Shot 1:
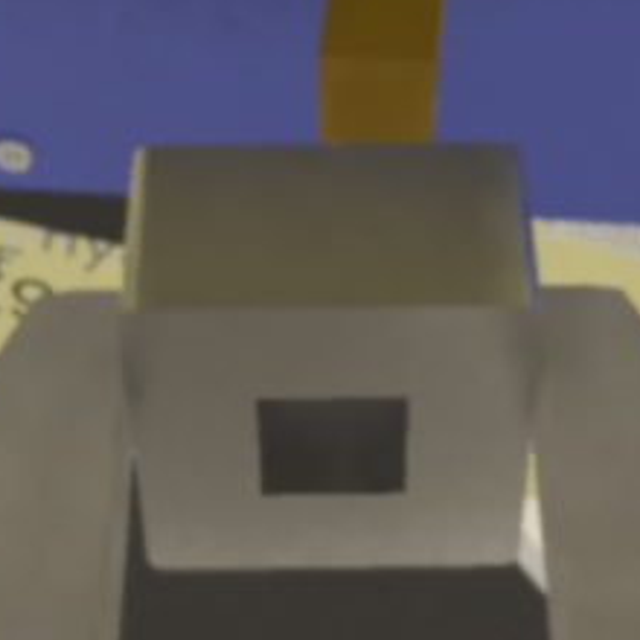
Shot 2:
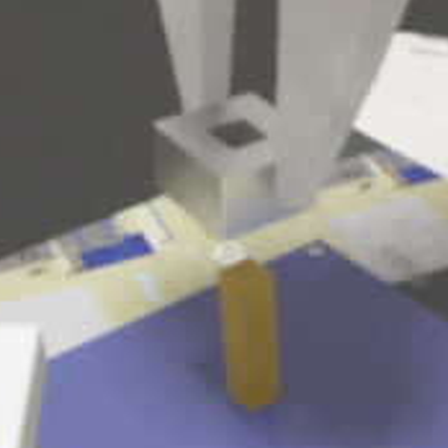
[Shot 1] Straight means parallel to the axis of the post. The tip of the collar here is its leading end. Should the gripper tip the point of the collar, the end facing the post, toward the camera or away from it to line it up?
Toward the camera

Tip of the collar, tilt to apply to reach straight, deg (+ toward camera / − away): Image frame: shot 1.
3°

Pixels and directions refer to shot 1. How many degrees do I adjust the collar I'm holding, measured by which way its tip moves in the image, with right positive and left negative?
6°

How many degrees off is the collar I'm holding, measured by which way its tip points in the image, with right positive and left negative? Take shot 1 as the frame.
-6°

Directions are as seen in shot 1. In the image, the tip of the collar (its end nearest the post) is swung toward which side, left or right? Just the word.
left

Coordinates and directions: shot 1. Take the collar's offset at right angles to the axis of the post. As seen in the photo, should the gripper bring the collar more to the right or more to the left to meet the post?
It should bring it more to the right.

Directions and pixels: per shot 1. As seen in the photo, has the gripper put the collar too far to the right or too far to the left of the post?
It has put it too far to the left.
